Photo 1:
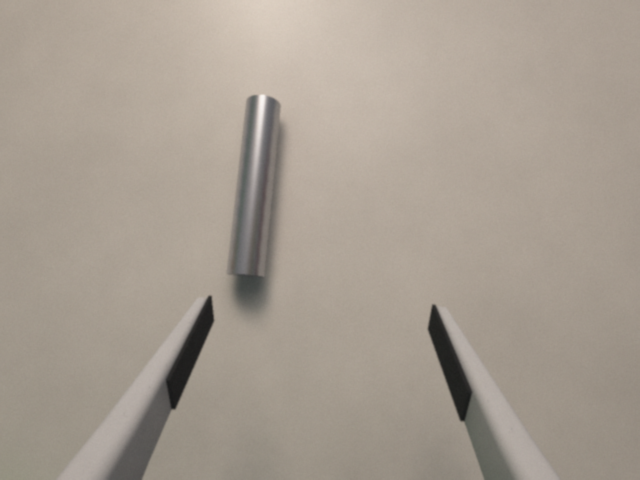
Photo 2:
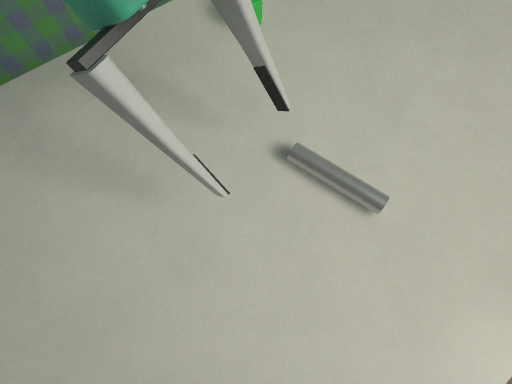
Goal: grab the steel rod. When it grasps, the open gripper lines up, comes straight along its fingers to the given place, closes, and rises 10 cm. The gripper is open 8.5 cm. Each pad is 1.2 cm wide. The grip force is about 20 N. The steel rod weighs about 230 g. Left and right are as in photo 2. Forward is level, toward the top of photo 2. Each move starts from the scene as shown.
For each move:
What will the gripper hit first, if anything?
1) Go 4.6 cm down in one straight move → Nothing
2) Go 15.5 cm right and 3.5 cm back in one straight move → Nothing
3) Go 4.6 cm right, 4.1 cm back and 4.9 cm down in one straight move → The steel rod
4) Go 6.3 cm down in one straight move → The table
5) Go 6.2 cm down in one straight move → The table
